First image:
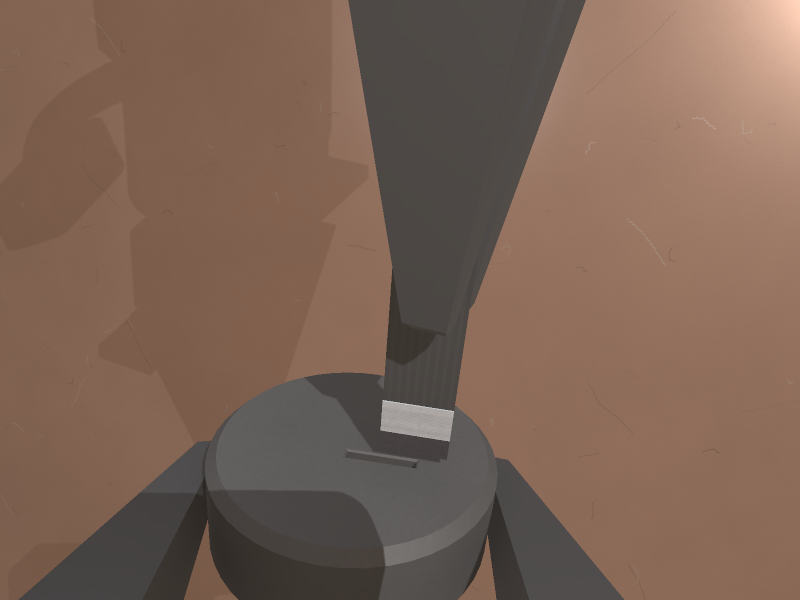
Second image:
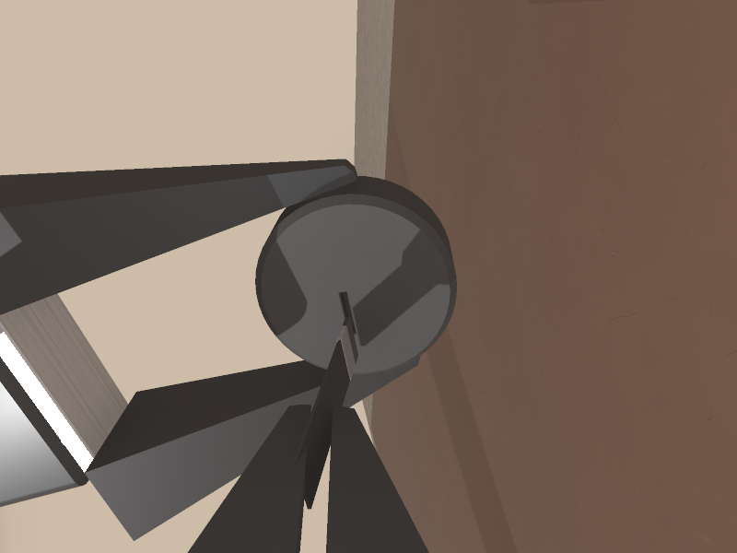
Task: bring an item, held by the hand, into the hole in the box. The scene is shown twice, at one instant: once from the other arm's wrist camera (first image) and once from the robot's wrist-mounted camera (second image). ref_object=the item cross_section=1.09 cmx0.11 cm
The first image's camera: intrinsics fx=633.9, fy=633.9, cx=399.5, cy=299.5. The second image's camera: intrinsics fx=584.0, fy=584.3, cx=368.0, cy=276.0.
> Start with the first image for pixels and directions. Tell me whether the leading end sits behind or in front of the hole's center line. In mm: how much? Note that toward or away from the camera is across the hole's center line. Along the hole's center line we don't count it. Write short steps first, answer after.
The first image: leading end at (413, 452), hole at (380, 458)
The second image: leading end at (352, 336), hole at (348, 313)
Let g be the gap along the axis, d the offset away from the first image's camera, and s the offset to the right in the first image
s ≈ 5.1 mm
In the first image it looks 1.4 mm out along the axis: 0.77 g + 0.63 d - 0.02 s = 1.4
In the second image it looks 1.8 mm across the axis (right is positive): 0.91 d + 0.41 s = 1.8
Solving: g = 2.2 mm, d = -0.3 mm
So: 0.3 mm in front
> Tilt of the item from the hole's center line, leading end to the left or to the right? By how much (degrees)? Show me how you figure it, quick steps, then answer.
Leading end at (413, 452)
20 mm back along its center line: (424, 350)
If it were straight, that would be at (425, 342)
The difference has a component of 0.6 px to the left
At about 6.91 px/mm, that's 0.6 / 6.91 = 0.1 mm
Its rear end leans asin(0.1 / 20) = 0° that way
So: 0 deg
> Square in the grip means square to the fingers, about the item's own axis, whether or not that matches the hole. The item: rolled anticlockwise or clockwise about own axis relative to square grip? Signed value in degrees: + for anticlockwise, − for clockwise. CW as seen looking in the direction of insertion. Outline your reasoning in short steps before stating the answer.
Across its leading end, its midline runs from (379, 446) to (447, 457)
Square in the fingers, that would run from (382, 440) to (445, 463)
So it's rolled about 15° anticlockwise
So: +15
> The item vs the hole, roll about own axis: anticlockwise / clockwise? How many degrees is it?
1 deg clockwise
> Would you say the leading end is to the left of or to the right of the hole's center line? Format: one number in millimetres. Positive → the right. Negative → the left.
+5.1
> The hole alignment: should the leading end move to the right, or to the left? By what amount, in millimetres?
5.1 mm left
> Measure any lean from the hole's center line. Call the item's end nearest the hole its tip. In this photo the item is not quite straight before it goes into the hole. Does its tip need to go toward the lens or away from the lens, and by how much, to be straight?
Toward the lens, 6°
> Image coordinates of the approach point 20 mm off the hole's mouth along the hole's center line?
(390, 351)
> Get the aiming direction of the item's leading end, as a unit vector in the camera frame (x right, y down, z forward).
[-0.07, 0.85, 0.52]
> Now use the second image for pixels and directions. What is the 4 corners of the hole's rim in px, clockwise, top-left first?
(339, 293), (346, 292), (356, 333), (349, 334)
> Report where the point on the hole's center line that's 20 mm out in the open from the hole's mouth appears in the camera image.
(340, 361)
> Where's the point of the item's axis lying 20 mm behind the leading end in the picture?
(334, 388)
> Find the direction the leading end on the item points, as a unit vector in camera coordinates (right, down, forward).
[0.16, -0.45, 0.88]
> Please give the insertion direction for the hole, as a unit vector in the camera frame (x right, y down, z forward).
[0.05, -0.44, 0.90]
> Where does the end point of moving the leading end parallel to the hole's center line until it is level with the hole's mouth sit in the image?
(352, 331)
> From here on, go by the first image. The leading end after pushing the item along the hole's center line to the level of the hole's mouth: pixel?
(412, 462)
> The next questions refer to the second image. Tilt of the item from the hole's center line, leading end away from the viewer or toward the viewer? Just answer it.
Toward
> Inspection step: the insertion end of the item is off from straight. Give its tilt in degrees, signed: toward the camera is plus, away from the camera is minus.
2°
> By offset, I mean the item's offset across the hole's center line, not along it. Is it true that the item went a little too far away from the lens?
Yes
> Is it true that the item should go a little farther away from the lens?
No
